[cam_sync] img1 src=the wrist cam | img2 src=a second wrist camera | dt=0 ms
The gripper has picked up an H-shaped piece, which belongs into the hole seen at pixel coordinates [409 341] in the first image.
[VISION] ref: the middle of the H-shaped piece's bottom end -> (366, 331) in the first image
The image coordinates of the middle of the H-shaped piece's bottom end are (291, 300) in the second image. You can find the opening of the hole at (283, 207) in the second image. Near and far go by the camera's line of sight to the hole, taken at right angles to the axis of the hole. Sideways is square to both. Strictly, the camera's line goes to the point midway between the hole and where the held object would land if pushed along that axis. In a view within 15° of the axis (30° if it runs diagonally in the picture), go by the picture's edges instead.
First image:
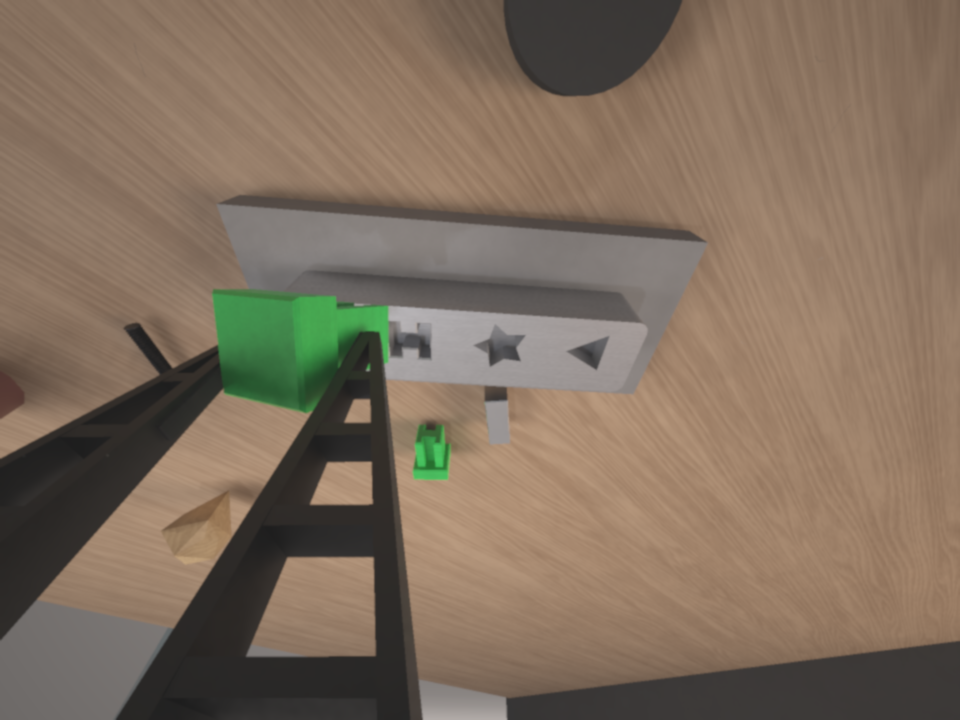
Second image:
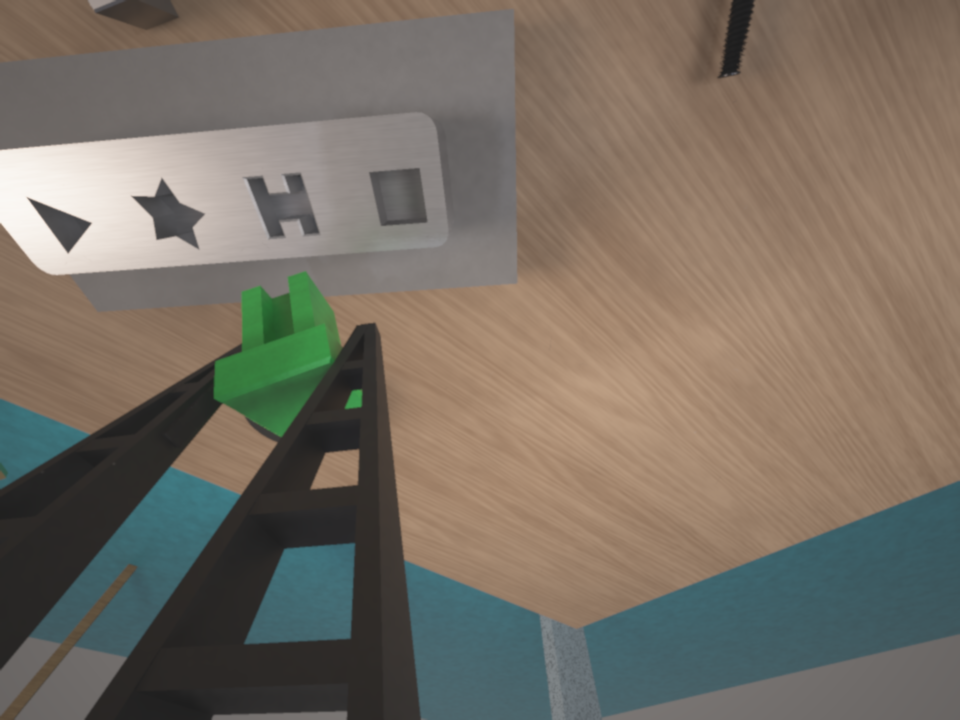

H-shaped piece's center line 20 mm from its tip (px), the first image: (322, 339)
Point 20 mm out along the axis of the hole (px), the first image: (400, 368)
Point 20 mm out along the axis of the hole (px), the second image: (251, 217)
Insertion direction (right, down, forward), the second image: [0.01, -0.54, 0.84]
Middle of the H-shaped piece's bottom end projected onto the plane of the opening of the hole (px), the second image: (327, 271)
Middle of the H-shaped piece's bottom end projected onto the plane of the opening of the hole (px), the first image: (386, 292)
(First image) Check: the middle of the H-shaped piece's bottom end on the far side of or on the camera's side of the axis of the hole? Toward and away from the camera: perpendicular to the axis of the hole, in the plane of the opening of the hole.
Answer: Camera's side
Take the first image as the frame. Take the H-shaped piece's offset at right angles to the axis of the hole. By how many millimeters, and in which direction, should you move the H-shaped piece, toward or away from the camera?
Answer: 19.7 mm away from the camera
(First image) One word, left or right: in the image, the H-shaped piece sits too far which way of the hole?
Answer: left
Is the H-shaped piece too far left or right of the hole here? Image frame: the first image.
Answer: left
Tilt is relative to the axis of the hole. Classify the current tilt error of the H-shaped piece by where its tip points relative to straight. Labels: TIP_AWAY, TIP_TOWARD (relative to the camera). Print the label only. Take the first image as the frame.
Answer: TIP_AWAY
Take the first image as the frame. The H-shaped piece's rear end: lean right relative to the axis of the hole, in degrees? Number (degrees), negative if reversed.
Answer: -28
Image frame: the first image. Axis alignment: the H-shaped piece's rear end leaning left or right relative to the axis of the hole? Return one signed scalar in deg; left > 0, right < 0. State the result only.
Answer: 28
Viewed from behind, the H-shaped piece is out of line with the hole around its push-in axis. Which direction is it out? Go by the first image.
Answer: Counterclockwise
